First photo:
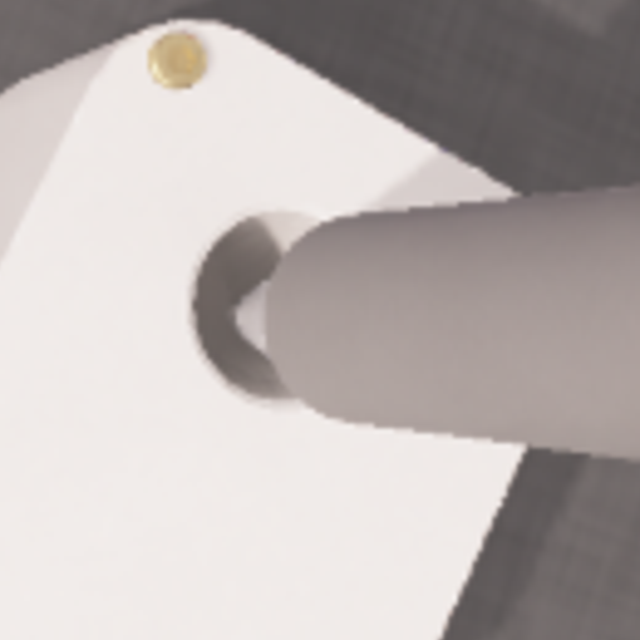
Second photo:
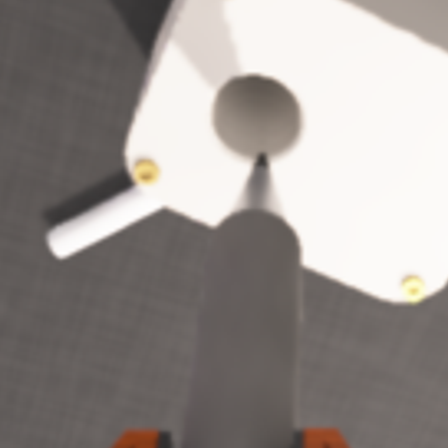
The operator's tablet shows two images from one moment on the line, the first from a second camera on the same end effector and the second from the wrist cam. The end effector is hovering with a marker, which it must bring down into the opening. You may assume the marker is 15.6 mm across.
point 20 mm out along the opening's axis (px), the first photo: x=375, y=300
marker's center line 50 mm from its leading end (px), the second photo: x=249, y=321
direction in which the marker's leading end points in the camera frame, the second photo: [-0.02, -0.67, 0.74]

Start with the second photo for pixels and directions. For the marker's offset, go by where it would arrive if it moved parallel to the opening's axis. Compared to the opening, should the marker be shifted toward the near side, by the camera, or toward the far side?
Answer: Toward the near side, 5.5 mm.

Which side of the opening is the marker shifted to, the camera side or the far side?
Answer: The far side, 5.5 mm.
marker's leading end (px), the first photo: x=234, y=317
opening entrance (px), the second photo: x=255, y=119
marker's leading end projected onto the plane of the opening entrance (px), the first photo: x=223, y=317
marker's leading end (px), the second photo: x=262, y=156

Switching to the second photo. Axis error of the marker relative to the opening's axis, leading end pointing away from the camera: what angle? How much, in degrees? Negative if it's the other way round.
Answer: -1

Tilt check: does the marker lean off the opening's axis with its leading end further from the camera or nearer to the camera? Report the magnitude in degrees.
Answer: nearer, 1°
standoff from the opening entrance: 2.7 mm
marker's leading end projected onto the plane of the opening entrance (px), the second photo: x=263, y=148
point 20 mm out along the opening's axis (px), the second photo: x=248, y=174
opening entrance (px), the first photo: x=287, y=305
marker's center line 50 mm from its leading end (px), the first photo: x=470, y=320

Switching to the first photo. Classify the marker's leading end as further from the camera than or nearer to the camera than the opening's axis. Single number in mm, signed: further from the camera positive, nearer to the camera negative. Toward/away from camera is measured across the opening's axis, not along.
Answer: -5.9

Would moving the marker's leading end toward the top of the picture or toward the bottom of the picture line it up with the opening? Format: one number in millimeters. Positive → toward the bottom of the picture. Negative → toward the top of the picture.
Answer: -0.8

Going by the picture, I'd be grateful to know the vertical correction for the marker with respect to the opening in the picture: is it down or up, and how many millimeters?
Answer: Up, 0.8 mm
